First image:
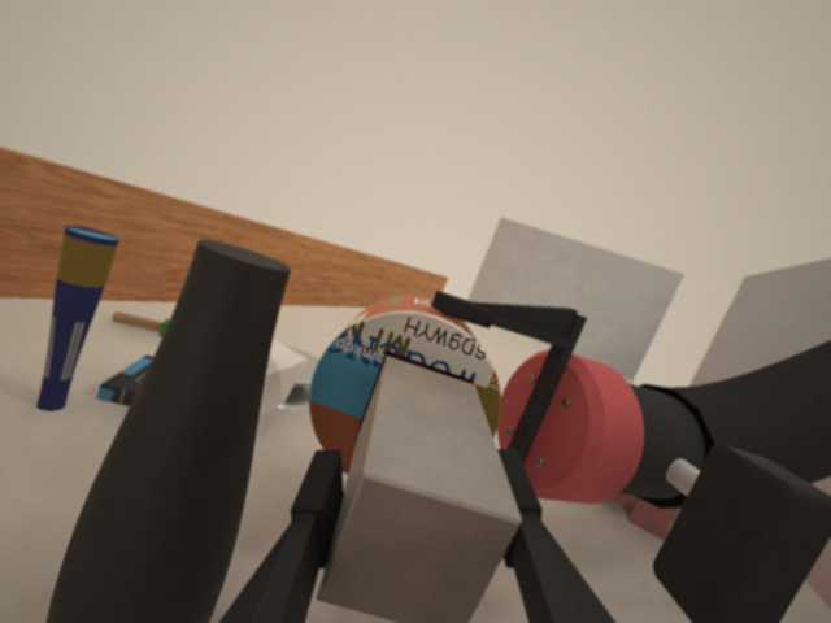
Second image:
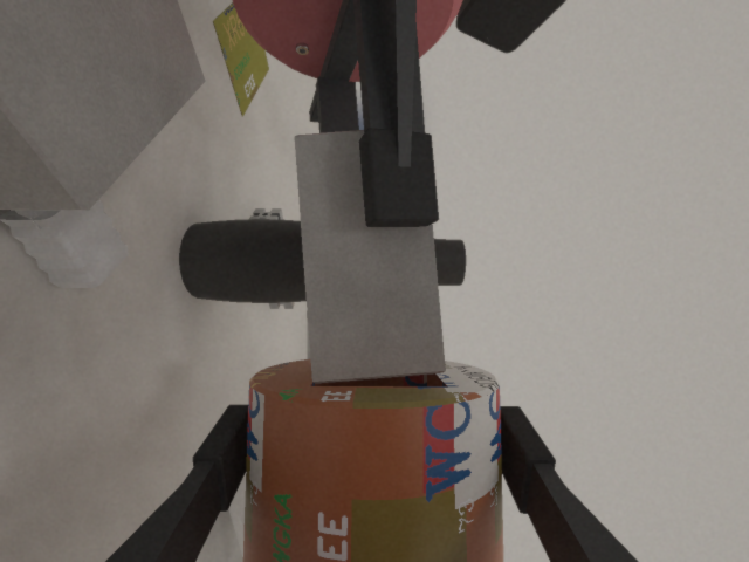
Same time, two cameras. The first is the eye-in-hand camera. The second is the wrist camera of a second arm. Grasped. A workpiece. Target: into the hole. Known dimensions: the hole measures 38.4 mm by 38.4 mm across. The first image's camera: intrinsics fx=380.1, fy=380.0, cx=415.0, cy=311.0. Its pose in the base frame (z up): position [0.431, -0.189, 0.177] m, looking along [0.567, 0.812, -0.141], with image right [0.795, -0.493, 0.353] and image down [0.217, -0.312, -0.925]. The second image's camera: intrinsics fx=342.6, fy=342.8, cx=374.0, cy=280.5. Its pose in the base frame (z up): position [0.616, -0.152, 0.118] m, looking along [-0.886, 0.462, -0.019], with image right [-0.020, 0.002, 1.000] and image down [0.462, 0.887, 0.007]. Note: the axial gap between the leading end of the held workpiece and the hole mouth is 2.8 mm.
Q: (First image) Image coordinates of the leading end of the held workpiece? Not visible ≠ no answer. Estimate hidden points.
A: [415, 409]
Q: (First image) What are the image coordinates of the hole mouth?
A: [414, 407]
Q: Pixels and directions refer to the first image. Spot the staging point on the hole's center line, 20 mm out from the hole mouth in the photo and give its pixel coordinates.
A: [414, 428]
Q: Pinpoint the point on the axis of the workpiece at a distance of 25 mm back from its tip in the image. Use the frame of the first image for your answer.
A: [415, 445]
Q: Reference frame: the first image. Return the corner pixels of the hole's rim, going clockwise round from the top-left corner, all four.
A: [386, 349], [474, 380], [441, 461], [356, 432]
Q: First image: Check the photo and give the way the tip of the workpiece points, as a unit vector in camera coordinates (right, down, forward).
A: [0.00, -0.25, 0.97]
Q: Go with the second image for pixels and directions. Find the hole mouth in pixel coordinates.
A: [378, 373]
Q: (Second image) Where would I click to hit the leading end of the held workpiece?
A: [378, 365]
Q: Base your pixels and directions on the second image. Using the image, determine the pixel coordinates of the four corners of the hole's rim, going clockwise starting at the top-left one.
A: [328, 364], [427, 364], [448, 387], [309, 386]
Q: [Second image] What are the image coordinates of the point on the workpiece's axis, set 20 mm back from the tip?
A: [373, 305]
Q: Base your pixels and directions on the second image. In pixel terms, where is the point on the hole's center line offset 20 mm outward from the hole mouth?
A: [378, 313]
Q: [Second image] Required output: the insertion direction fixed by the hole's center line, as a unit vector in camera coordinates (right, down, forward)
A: [-0.01, 1.00, -0.08]
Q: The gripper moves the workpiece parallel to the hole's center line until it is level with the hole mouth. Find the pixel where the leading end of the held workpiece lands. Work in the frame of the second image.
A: [378, 373]
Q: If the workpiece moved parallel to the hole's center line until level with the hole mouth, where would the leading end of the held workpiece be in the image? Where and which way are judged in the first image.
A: [415, 407]
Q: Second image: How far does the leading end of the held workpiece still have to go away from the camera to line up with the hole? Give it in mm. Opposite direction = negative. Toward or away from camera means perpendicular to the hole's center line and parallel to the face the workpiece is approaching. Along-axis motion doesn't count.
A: 0.3
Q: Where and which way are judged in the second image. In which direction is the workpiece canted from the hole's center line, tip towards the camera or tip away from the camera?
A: away
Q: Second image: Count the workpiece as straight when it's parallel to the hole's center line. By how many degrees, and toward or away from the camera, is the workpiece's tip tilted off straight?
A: 2 degrees, away from the camera.
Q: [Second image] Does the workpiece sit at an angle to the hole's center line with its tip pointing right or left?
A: right
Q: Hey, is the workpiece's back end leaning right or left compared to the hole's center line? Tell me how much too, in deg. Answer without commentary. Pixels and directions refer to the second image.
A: left, 5°
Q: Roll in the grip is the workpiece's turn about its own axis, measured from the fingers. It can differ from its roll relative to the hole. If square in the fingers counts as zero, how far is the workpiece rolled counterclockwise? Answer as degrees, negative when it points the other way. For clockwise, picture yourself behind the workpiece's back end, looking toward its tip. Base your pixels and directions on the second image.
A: -20
